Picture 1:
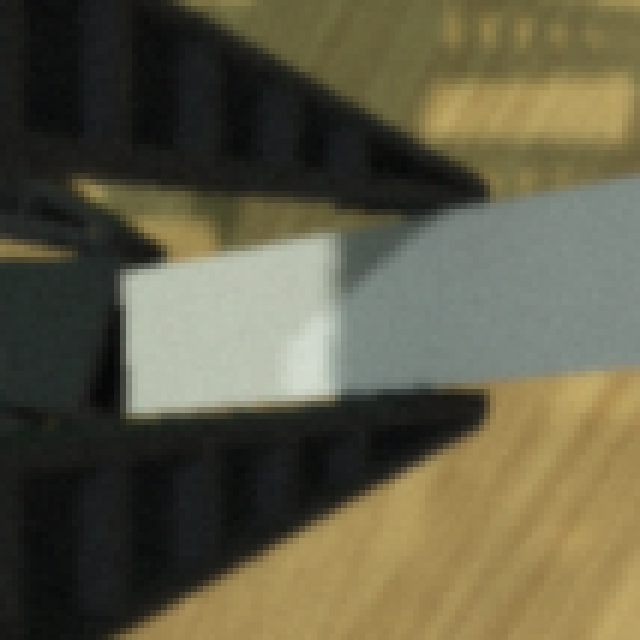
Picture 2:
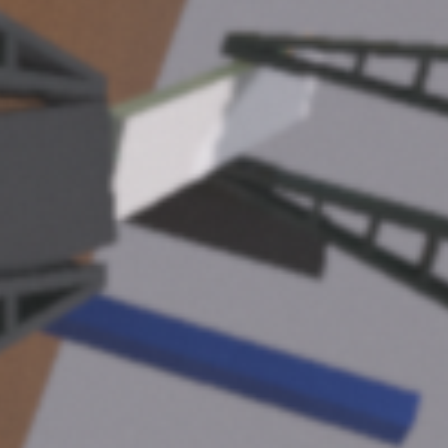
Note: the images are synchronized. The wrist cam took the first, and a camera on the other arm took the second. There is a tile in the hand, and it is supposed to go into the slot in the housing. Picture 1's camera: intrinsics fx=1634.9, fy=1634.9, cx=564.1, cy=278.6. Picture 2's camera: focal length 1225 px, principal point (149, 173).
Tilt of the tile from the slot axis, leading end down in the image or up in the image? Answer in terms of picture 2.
Down

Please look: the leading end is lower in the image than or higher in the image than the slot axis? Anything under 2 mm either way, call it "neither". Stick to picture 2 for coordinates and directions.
neither

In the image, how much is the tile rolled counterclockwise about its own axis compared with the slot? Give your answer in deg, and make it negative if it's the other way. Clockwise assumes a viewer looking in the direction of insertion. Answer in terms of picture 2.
20

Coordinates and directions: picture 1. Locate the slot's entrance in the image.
(123, 341)

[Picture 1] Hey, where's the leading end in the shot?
(139, 343)

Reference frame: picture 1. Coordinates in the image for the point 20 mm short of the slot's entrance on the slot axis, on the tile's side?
(209, 344)

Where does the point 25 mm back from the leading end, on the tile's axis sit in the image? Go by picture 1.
(258, 326)

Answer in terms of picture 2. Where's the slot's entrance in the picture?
(92, 171)

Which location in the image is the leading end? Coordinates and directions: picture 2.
(104, 169)

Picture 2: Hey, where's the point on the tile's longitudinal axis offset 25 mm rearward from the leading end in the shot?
(172, 137)

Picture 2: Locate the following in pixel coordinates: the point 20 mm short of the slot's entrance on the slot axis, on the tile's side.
(152, 157)

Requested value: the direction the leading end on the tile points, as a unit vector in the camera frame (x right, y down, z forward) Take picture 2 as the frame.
[-0.45, 0.23, -0.87]

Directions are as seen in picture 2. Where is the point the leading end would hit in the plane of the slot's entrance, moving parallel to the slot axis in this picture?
(92, 172)

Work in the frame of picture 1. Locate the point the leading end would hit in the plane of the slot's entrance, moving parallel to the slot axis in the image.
(123, 342)

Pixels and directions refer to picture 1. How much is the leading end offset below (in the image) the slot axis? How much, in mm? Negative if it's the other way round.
0.1

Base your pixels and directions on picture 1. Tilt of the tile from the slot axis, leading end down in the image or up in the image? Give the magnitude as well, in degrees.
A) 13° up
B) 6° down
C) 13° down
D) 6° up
B
